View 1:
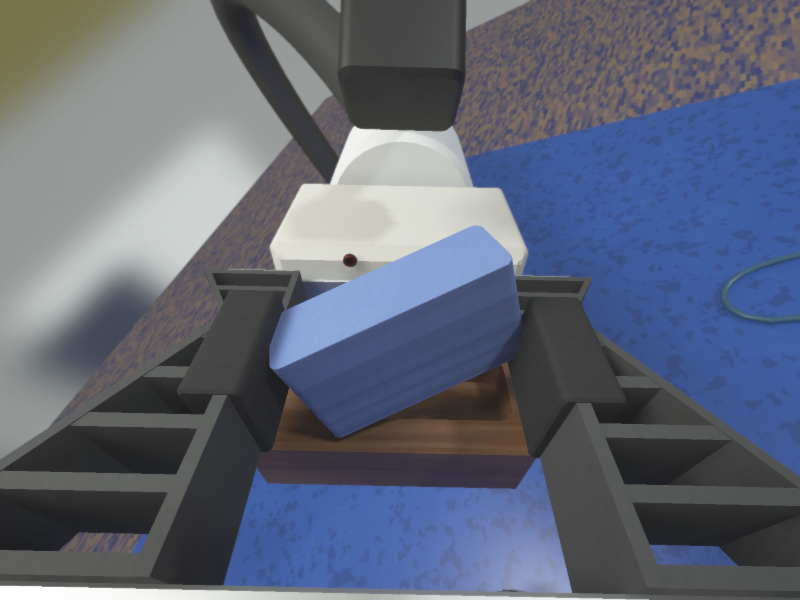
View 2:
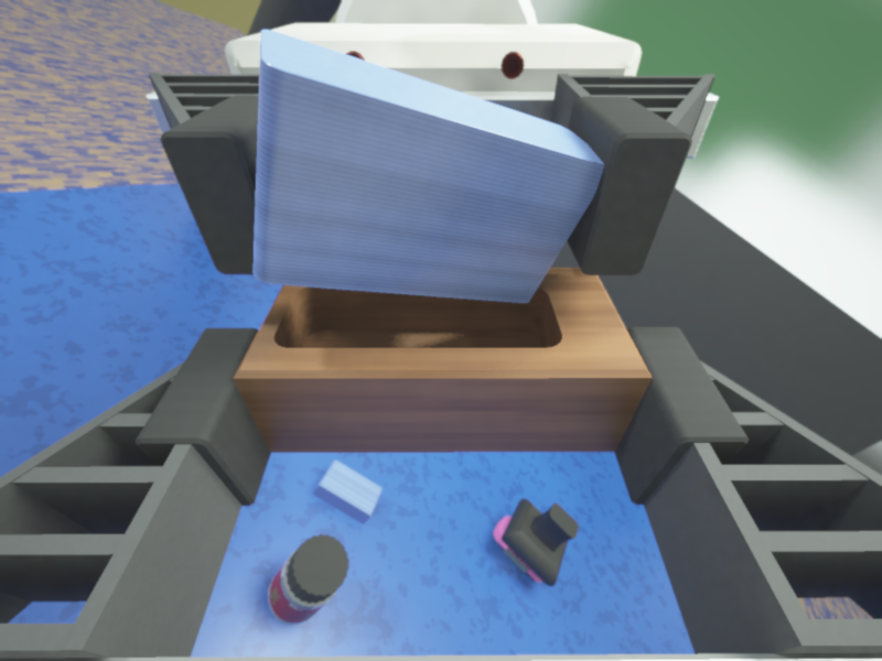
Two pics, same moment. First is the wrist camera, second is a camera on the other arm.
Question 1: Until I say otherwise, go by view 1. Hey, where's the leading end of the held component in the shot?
(421, 370)
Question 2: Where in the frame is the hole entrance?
(410, 385)
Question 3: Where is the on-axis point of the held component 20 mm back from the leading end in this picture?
(391, 309)
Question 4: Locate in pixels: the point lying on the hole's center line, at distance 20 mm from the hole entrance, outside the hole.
(413, 331)
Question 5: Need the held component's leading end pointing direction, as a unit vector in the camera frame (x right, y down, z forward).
[0.31, 0.69, 0.65]
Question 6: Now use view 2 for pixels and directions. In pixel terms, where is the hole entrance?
(420, 314)
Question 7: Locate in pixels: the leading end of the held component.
(404, 266)
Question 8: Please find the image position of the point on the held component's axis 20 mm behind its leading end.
(445, 143)
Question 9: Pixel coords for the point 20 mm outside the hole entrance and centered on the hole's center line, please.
(414, 203)
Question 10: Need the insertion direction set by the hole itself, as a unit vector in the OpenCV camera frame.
[0.00, 0.75, 0.66]
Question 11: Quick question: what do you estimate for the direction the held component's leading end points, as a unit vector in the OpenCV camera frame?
[-0.33, 0.70, 0.63]
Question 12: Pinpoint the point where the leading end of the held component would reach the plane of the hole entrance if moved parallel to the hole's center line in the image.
(407, 308)
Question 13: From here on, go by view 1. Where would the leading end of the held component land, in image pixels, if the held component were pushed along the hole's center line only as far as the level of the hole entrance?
(419, 391)
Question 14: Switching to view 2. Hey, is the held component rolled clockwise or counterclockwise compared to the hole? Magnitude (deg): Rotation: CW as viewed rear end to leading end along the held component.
counterclockwise, 18 deg
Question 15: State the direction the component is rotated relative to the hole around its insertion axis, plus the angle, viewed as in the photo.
counterclockwise, 18°
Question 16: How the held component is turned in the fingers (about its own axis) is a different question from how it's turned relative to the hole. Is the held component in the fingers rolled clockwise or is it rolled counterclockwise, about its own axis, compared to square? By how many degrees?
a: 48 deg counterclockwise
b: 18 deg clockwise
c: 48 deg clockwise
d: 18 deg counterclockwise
d
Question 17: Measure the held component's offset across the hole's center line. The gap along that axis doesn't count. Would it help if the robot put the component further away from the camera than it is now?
No
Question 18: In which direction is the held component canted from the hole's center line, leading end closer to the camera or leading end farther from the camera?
farther
